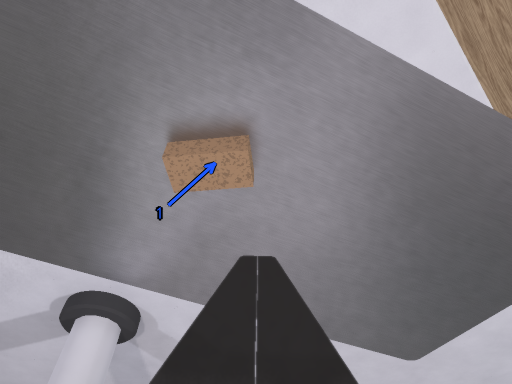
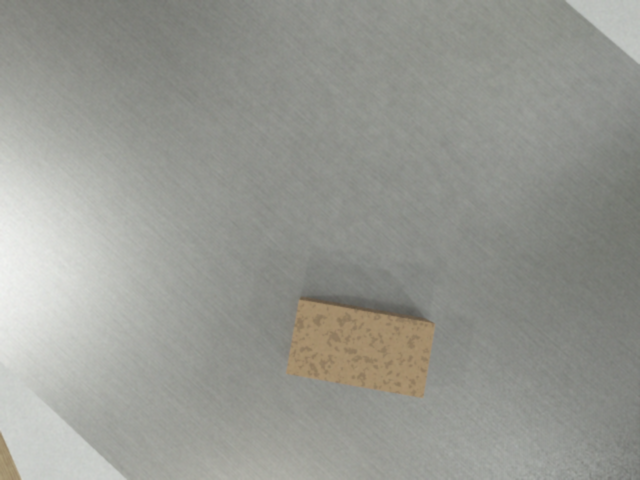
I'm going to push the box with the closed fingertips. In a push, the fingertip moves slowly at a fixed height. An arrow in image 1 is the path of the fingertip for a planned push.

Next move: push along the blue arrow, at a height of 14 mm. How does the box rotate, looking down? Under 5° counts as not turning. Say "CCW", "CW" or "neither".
CW
